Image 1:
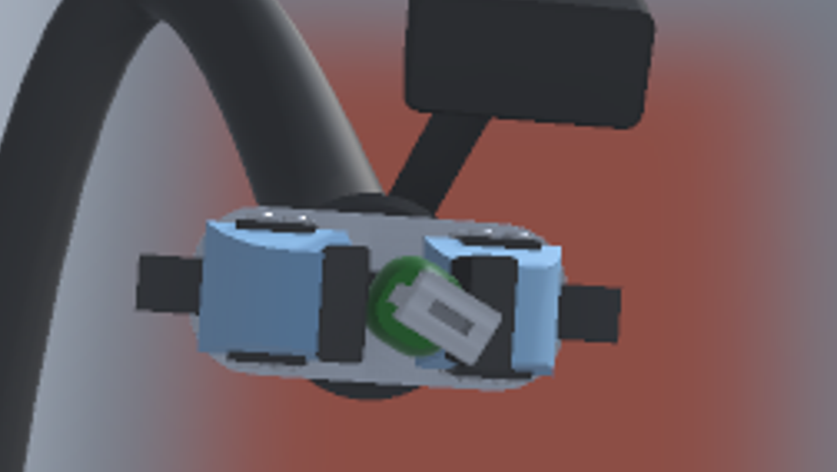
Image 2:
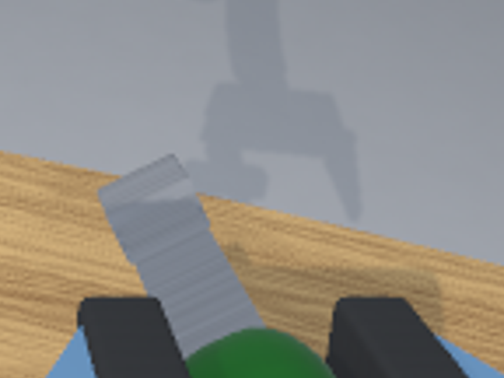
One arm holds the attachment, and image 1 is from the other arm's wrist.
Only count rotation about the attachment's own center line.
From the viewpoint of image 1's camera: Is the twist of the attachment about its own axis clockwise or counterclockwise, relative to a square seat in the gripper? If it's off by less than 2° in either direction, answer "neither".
clockwise
